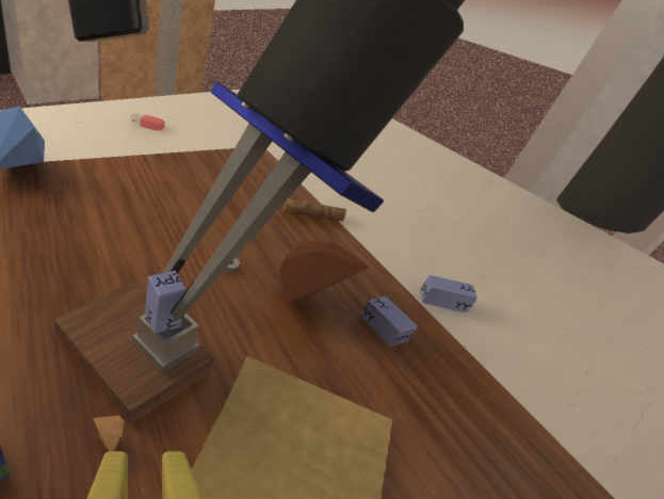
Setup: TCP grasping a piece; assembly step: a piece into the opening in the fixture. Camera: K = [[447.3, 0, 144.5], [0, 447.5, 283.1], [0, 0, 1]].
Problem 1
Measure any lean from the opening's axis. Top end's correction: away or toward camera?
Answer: away
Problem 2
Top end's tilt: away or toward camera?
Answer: toward
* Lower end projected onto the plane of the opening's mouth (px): [161, 325]
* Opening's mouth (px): [168, 321]
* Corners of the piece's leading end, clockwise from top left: [146, 314], [169, 309], [178, 327], [155, 333]
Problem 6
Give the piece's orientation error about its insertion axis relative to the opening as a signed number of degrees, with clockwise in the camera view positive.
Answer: 17°
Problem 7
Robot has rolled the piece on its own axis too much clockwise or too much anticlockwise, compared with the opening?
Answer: clockwise
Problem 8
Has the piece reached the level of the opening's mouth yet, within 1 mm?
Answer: No
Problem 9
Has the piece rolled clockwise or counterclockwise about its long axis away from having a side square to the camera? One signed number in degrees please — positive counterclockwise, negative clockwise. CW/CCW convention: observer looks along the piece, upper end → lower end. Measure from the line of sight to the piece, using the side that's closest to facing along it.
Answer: +28
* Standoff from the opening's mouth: 3.7 mm
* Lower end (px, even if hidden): [162, 321]
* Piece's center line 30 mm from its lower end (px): [167, 284]
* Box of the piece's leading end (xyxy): [146, 309, 178, 333]
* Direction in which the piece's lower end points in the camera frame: [-0.06, 0.70, 0.71]
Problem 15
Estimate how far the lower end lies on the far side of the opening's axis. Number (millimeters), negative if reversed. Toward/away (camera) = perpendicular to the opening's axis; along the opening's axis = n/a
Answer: -3.9
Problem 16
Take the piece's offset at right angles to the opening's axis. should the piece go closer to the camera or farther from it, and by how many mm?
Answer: farther from the camera, 3.9 mm
